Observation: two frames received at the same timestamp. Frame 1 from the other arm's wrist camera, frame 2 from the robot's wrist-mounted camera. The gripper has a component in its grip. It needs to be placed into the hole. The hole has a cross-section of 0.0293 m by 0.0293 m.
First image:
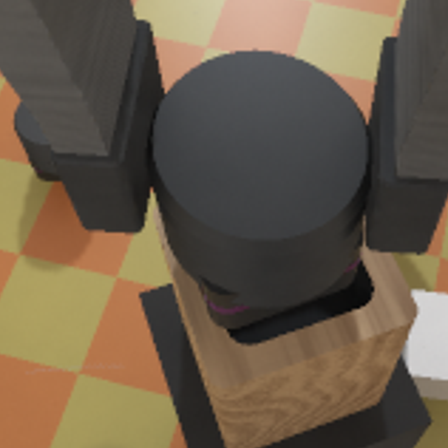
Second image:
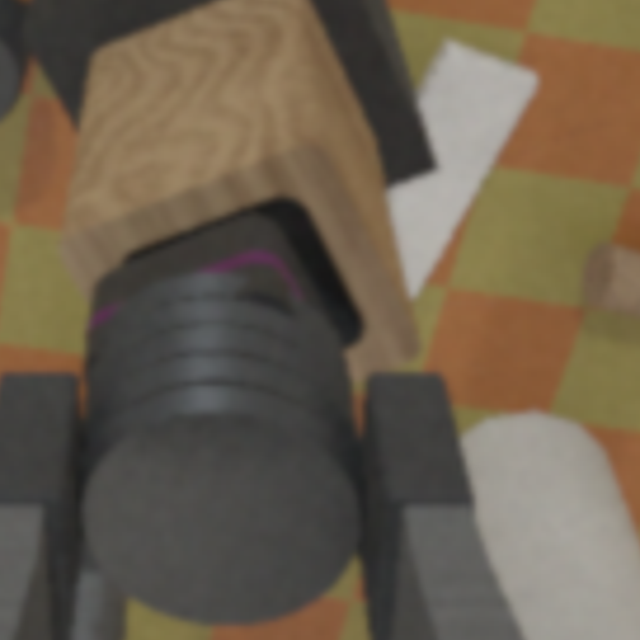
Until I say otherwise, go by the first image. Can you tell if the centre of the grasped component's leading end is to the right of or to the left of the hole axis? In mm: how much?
Left, 3.6 mm
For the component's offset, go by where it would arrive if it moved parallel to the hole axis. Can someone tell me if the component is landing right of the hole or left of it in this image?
It's landing left of it.
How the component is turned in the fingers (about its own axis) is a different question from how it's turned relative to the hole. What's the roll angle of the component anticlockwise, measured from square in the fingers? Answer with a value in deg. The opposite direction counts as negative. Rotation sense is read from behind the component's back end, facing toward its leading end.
26
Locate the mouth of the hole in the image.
(281, 260)
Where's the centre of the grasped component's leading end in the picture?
(263, 246)
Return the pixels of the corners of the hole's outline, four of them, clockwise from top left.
(186, 221), (323, 178), (381, 301), (234, 351)
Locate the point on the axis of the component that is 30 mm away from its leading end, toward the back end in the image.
(260, 157)
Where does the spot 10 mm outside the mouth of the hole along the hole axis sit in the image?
(282, 235)
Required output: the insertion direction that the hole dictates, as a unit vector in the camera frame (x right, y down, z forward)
[-0.01, 0.44, 0.90]
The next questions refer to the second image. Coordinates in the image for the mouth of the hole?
(243, 300)
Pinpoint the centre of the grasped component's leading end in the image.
(218, 313)
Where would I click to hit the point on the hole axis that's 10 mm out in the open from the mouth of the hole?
(245, 349)
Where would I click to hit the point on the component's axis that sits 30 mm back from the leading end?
(221, 489)
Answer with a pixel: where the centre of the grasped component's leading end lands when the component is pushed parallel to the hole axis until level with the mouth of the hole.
(218, 296)
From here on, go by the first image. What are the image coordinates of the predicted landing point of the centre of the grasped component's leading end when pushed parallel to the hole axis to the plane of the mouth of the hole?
(263, 255)
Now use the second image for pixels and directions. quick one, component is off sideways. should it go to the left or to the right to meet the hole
to the right
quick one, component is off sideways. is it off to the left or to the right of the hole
to the left
